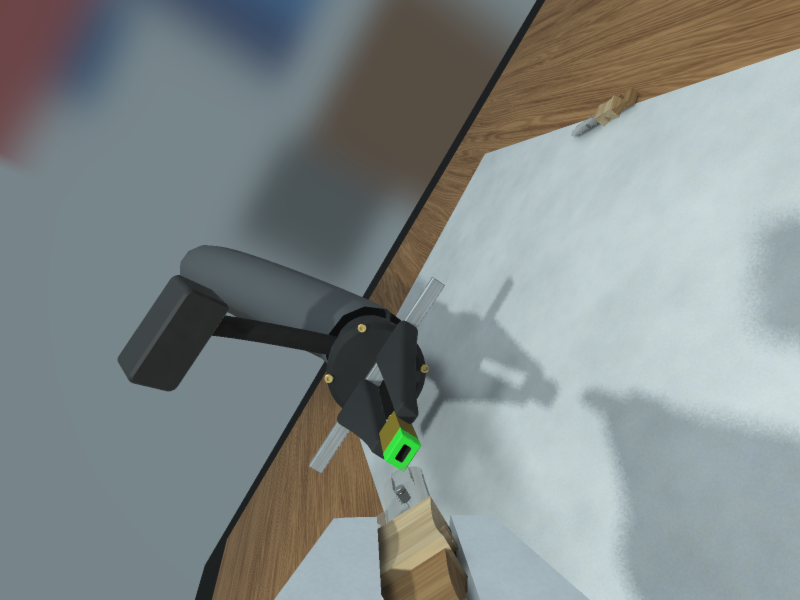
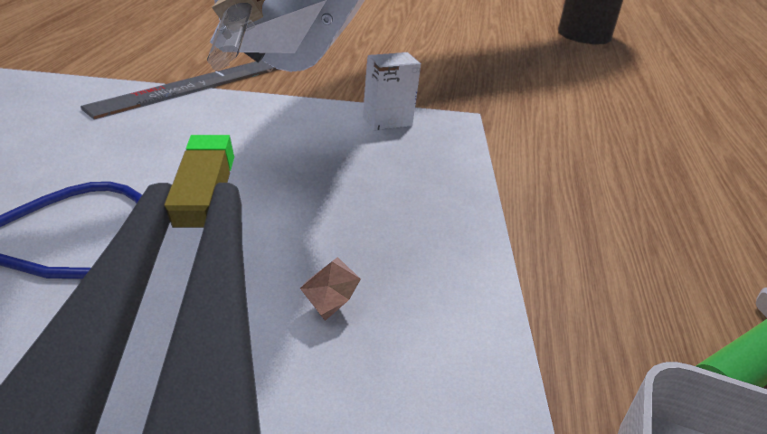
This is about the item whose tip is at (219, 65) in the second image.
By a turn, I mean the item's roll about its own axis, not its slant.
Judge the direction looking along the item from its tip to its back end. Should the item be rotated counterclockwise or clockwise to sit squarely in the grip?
counterclockwise
